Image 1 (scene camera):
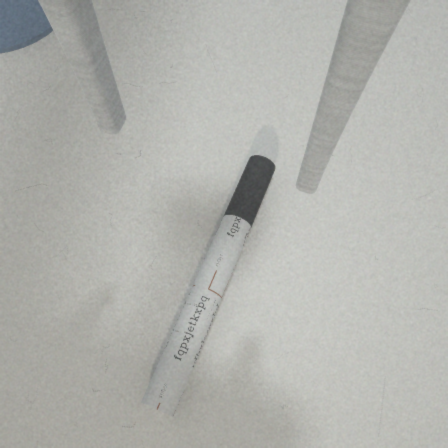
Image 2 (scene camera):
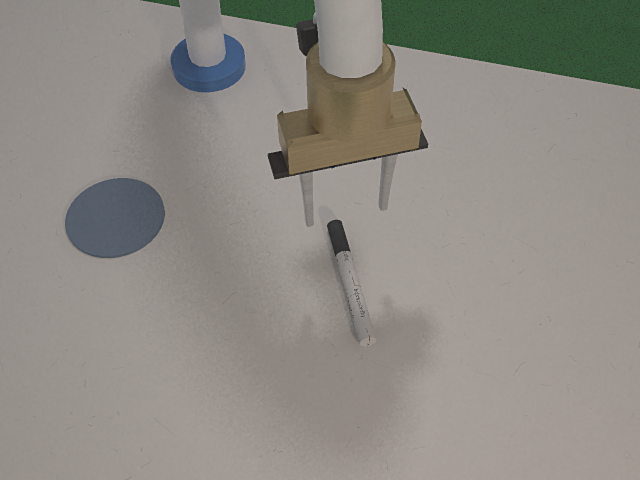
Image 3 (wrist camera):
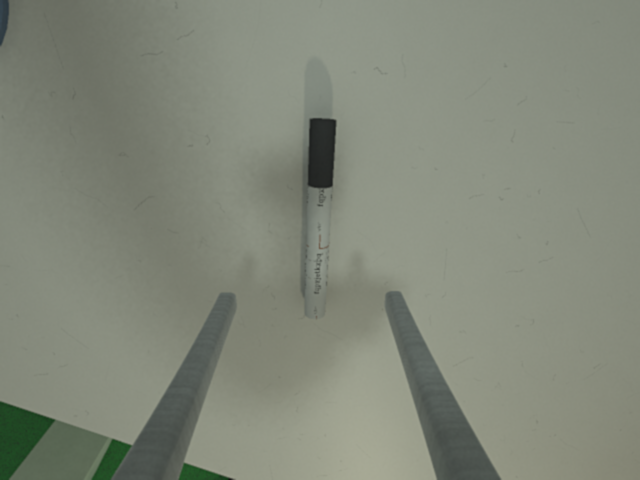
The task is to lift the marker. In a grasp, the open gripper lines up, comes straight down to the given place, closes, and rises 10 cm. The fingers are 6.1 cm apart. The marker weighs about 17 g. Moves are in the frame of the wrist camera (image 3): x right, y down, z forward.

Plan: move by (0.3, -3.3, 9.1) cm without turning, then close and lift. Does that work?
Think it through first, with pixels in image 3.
Open fingertips: (273, 227) and (362, 227)
Their height above the table: 0.8 cm
Way in: clear.
The fingers overlap it by 0.8 cm from their tips.
Width at the pads: 1.5 cm
Once gripped, the pads press on it head-on.
Weight: about 17 g
Center of mass: (318, 227), 0.0 cm horizontally from the middle of where it's gripped
The pads can hold that.
Answer: Yes

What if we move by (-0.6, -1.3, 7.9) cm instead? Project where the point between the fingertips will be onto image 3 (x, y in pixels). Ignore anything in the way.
(305, 258)

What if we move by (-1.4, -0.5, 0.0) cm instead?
(275, 287)

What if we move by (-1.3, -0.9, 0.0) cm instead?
(278, 278)
